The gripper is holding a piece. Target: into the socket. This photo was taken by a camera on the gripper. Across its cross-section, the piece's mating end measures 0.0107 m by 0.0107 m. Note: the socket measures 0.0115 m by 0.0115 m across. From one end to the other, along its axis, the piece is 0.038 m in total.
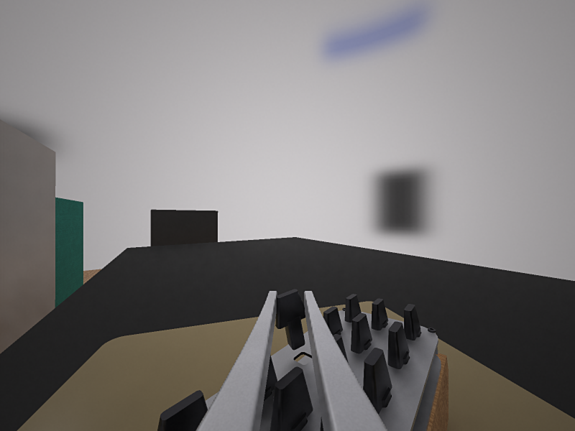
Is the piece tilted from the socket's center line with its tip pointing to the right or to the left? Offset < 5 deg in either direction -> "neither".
Right

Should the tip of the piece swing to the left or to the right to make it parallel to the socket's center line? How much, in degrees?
Left, 6 deg

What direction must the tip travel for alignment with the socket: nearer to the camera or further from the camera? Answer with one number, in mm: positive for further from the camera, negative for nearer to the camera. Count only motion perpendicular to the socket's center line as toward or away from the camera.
-4

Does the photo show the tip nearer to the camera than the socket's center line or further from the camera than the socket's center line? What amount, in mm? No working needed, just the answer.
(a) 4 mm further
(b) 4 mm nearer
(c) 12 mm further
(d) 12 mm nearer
a

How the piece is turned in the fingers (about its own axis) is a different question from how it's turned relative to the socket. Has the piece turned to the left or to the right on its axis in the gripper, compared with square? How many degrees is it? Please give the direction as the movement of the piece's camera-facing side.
Right, 25 deg

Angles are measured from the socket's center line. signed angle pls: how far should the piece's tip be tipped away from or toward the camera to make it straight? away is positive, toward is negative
-7°

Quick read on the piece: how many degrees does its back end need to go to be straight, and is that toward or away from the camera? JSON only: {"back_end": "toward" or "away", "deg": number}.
{"back_end": "away", "deg": 7}

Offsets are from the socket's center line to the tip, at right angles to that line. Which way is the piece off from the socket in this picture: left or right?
left

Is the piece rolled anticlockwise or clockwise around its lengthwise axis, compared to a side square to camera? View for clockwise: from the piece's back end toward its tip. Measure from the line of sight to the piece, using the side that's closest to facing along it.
Anticlockwise

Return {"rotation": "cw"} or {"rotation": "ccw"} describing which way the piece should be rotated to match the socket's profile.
{"rotation": "ccw"}

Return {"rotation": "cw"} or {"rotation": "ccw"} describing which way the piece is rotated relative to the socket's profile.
{"rotation": "cw"}
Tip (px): [296, 343]
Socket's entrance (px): [303, 358]
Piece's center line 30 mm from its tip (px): [289, 304]
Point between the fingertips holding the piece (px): [290, 299]
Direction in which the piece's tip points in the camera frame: [0.18, 0.98, 0.05]
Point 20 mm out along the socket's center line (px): [301, 329]
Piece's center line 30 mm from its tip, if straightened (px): [293, 301]
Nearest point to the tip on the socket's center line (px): [302, 346]
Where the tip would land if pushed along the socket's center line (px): [297, 354]
